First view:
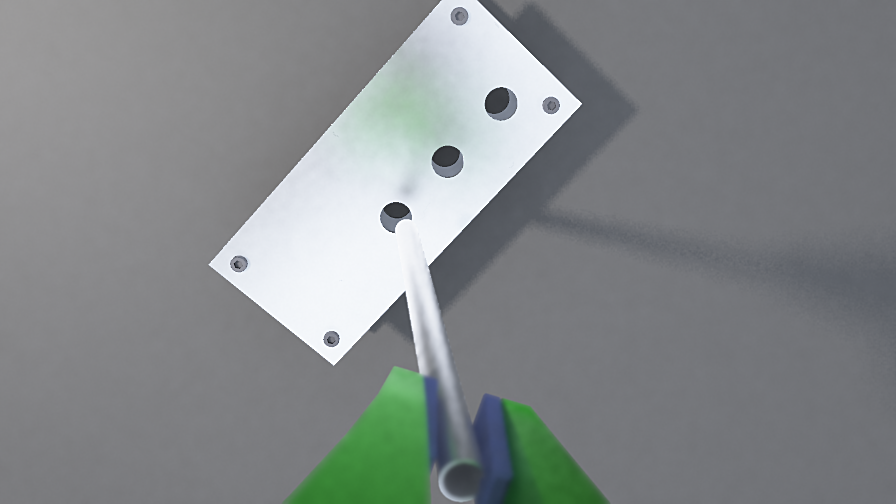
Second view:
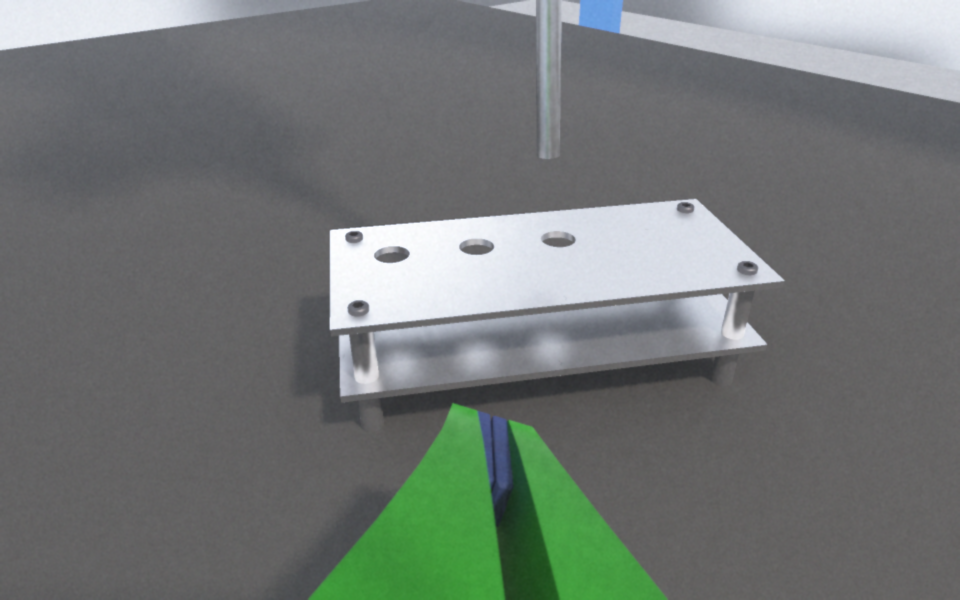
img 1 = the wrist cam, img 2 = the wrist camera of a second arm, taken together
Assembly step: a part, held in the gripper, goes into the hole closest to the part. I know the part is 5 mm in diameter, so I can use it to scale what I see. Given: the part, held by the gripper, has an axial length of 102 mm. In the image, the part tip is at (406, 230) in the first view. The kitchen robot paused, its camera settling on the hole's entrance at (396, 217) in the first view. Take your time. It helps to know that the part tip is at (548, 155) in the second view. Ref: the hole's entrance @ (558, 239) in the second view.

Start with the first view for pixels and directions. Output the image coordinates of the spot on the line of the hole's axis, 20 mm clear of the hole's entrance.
(394, 237)
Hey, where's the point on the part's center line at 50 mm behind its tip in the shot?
(423, 307)
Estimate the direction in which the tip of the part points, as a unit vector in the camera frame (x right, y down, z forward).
[-0.11, -0.29, 0.95]
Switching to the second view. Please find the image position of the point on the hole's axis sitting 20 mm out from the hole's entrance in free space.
(563, 157)
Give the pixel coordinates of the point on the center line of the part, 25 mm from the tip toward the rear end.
(548, 32)
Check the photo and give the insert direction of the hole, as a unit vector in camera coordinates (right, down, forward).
[0.01, 0.84, 0.54]
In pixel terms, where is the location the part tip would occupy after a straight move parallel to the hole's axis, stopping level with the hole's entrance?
(543, 238)
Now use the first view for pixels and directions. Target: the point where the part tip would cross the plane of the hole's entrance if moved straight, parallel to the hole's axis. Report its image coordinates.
(406, 210)
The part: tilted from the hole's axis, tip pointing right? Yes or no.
no
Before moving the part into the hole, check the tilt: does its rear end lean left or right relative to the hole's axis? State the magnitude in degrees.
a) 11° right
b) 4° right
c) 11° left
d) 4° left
b
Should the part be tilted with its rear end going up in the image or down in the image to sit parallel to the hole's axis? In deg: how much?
up, 1°
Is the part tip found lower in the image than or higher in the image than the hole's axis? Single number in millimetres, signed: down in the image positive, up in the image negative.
-1.9
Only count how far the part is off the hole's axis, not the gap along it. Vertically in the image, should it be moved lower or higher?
Lower
